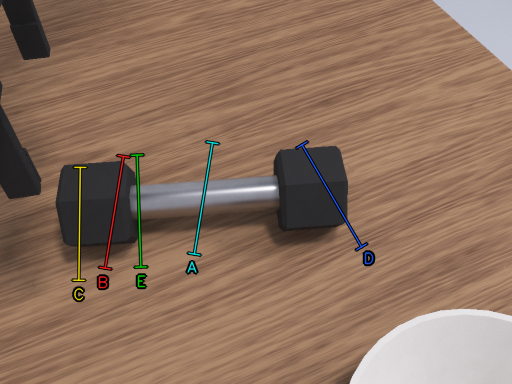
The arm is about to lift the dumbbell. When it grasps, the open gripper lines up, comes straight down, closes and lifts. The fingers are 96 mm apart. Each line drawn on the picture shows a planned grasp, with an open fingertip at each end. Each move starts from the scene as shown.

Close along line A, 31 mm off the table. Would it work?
No.

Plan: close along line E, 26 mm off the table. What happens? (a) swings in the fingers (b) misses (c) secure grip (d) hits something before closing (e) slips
e
